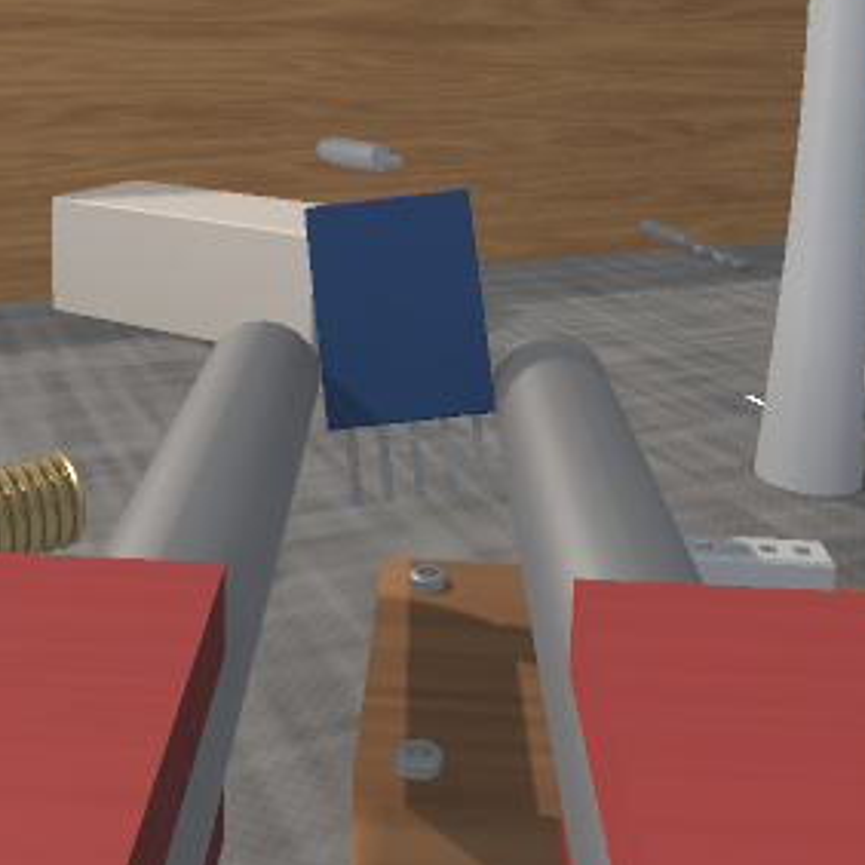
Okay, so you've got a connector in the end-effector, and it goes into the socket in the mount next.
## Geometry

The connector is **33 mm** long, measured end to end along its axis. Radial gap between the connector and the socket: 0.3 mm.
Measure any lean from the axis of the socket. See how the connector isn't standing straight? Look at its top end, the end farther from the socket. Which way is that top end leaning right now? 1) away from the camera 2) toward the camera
1
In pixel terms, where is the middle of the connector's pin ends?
x=421, y=498
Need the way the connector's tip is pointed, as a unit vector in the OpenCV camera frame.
[0.11, 0.98, -0.15]
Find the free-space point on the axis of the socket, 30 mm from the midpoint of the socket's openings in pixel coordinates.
x=757, y=271
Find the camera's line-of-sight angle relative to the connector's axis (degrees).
83°
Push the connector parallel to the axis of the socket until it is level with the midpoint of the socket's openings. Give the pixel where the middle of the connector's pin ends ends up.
x=420, y=520
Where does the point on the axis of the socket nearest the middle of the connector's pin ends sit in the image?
x=738, y=524
